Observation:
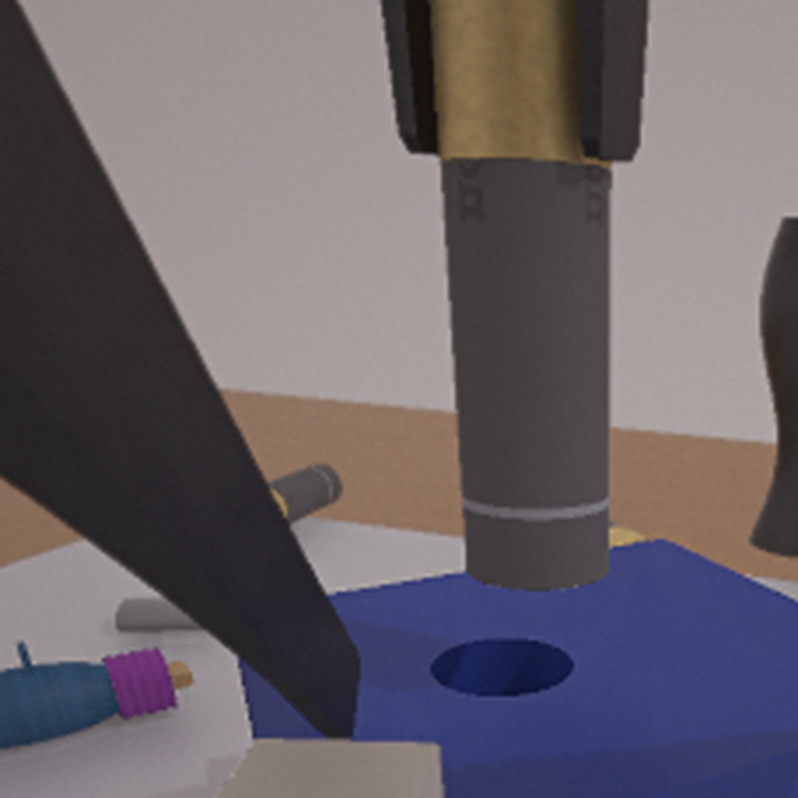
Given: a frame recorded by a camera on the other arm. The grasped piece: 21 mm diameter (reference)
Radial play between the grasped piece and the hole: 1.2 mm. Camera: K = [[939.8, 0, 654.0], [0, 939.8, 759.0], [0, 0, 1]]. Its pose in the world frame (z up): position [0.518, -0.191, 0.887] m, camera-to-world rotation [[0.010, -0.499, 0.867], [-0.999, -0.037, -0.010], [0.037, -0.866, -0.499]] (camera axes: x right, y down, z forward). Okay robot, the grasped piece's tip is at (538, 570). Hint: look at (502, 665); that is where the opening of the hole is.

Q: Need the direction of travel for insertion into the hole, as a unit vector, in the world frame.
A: [0.00, 0.00, -1.00]
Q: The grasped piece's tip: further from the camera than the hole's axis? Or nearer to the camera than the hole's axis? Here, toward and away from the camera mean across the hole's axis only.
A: Nearer
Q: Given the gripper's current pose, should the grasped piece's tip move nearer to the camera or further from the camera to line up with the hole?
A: Further
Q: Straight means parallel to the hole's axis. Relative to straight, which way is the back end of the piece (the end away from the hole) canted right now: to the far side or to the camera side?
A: Far side
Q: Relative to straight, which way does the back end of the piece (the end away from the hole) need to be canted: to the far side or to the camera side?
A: Camera side
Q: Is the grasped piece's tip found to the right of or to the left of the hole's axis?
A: Right
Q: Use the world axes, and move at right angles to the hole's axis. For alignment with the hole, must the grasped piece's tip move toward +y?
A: Yes
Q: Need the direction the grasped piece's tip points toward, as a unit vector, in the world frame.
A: [-0.04, -0.01, -1.00]
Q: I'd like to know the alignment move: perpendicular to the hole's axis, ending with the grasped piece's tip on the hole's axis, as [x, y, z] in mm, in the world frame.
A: [7.2, 7.1, 0.0]
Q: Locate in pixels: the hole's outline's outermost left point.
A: (430, 667)
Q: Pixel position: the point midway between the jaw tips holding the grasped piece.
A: (521, 158)
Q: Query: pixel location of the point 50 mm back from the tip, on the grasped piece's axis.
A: (526, 176)
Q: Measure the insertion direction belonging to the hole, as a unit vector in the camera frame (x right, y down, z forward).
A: [-0.04, 0.87, 0.50]
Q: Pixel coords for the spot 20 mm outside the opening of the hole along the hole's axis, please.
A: (497, 547)
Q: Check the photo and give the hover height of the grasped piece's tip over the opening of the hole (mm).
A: 19 mm
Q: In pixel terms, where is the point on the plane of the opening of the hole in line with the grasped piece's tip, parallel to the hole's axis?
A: (541, 686)
